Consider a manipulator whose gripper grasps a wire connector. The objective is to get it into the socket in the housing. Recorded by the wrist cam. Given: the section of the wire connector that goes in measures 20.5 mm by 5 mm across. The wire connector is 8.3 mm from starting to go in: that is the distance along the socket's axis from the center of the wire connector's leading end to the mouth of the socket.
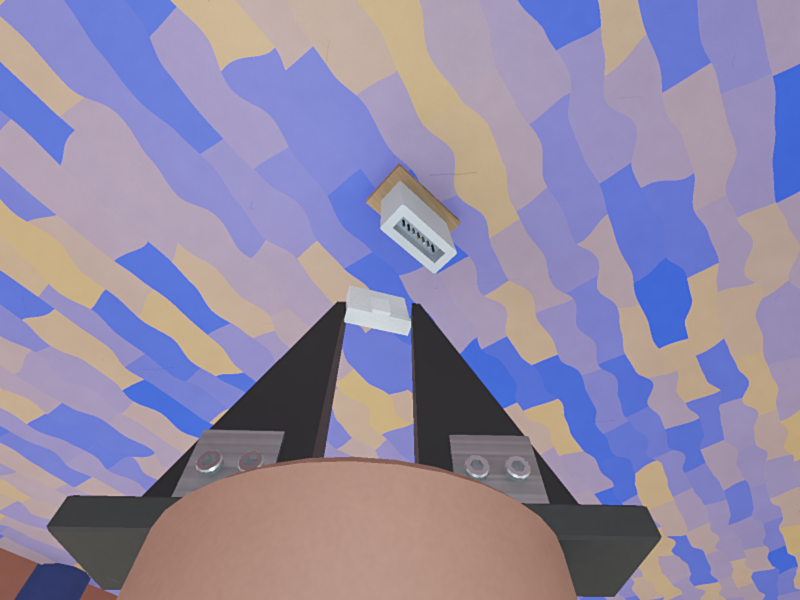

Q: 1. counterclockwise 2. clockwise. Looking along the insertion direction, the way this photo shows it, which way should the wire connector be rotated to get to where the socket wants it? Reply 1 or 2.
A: 2
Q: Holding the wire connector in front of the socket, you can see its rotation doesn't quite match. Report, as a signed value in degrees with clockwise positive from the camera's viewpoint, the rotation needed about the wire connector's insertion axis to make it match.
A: +25 degrees
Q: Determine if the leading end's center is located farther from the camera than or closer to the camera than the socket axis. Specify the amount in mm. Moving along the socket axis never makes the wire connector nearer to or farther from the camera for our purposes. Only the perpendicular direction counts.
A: Farther, 17.6 mm
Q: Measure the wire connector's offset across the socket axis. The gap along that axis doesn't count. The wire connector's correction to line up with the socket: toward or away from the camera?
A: Toward
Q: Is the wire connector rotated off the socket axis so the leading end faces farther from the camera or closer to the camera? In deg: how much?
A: Farther, 5°
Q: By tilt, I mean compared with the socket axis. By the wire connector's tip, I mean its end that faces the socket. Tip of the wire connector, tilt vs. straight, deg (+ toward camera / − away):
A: -5°
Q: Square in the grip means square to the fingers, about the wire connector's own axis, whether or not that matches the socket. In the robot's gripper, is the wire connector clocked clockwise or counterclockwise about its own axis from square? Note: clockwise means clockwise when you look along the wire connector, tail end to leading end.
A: Clockwise
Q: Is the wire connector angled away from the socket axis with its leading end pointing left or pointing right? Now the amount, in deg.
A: Left, 5°
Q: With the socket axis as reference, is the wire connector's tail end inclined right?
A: Yes
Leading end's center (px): (375, 297)
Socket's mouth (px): (419, 240)
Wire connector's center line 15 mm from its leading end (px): (378, 317)
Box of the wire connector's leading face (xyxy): [346, 284, 404, 309]
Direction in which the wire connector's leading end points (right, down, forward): [-0.11, -0.46, 0.88]
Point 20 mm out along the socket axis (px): (424, 266)
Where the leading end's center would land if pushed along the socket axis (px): (375, 285)
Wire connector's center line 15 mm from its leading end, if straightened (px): (374, 321)
